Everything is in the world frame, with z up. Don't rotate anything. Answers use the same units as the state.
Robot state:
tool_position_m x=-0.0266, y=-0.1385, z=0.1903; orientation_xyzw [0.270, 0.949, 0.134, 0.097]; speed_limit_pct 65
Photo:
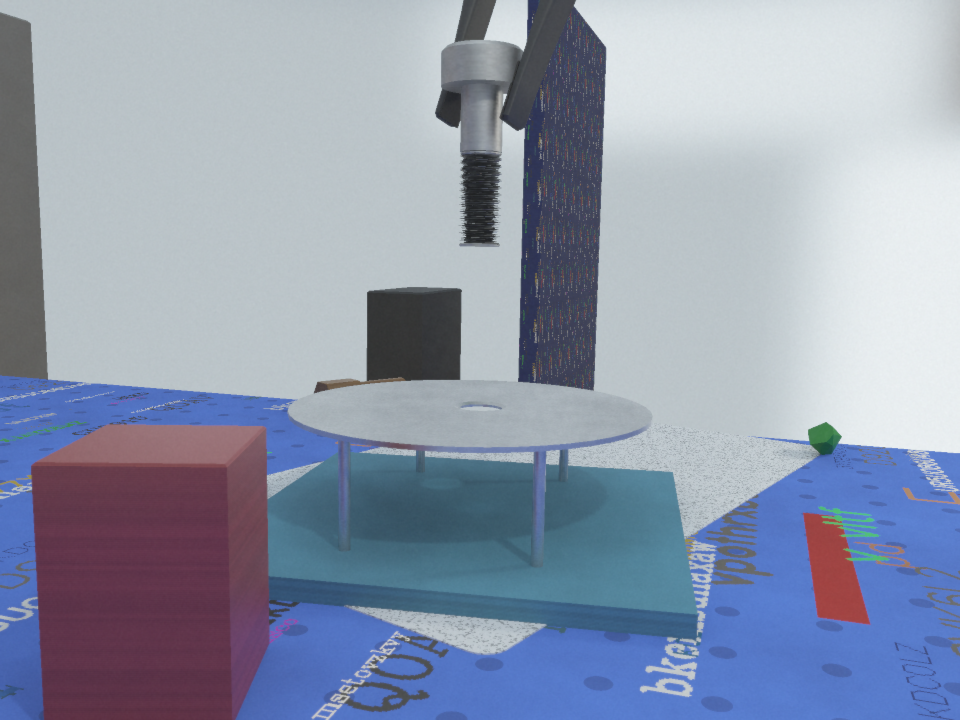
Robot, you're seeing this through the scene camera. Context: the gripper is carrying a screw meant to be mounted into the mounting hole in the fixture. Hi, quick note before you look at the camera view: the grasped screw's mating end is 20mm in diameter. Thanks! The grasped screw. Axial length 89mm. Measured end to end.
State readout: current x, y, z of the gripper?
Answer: x=-0.0266, y=-0.1385, z=0.1903
